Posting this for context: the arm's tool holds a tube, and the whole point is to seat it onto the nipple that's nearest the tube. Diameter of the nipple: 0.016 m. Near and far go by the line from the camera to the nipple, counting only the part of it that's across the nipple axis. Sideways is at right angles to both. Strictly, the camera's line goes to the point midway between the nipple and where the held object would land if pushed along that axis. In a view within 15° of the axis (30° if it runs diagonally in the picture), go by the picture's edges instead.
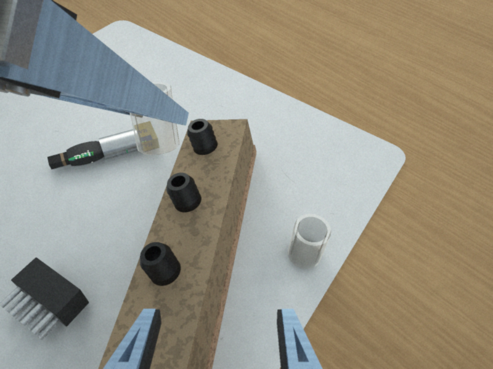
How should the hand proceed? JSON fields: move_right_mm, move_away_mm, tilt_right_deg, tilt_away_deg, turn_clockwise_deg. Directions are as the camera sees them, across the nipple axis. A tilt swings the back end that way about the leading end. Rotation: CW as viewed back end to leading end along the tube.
{"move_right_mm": 1.0, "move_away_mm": -1.8, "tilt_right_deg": -14, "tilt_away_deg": -13, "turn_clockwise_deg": 0}
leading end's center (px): (158, 145)
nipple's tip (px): (178, 181)
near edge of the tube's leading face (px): (164, 153)
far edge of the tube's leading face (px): (153, 137)
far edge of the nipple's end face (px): (174, 174)
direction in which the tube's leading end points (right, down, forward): [0.05, 0.85, 0.52]
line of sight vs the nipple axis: 45°
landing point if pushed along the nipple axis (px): (175, 179)
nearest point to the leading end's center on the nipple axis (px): (161, 146)
